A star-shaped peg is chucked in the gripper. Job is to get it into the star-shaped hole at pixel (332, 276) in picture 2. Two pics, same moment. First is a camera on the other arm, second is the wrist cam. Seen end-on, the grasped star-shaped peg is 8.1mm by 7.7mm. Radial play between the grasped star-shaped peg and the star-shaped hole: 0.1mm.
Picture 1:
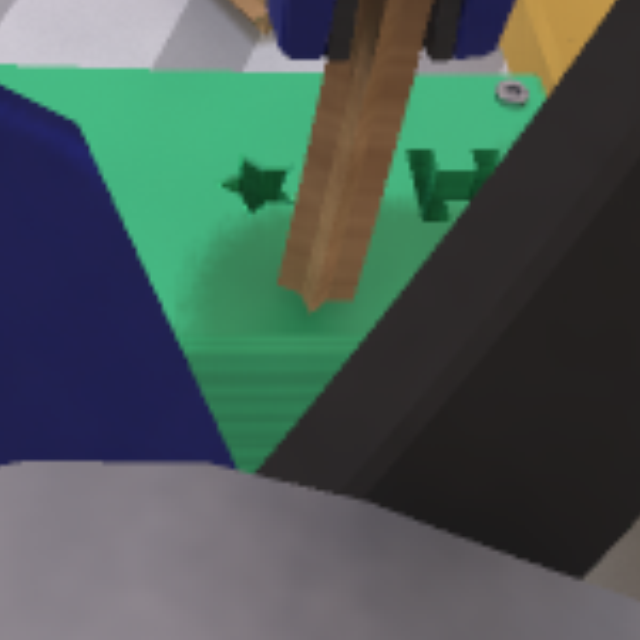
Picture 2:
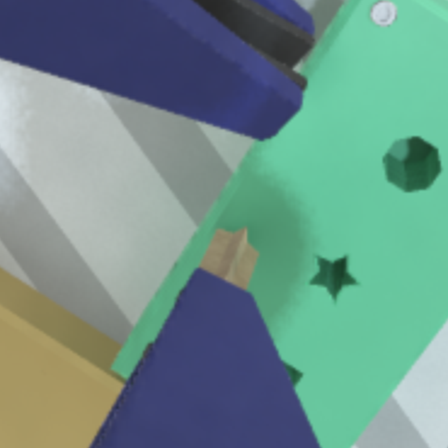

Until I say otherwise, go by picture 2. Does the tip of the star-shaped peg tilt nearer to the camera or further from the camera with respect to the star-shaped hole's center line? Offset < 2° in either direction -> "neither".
neither

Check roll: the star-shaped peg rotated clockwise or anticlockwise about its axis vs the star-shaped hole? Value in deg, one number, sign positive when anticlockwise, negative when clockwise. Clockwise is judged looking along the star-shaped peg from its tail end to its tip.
2
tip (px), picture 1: (316, 284)
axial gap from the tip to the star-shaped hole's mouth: 2.4 mm
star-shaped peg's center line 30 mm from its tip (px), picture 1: (369, 70)
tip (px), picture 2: (234, 246)
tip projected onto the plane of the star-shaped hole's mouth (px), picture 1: (312, 299)

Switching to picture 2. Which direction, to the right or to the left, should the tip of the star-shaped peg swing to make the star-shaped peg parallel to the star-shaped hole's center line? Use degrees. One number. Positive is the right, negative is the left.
0
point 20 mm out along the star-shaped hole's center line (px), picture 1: (284, 50)

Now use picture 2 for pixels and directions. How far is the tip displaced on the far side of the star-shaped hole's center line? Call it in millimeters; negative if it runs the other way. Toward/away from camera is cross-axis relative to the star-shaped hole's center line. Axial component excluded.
-1.1

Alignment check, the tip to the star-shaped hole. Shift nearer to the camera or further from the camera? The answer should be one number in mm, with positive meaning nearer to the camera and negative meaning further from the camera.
-1.1
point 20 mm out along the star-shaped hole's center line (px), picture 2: (325, 327)
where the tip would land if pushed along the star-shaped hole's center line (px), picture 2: (236, 241)
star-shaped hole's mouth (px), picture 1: (259, 184)
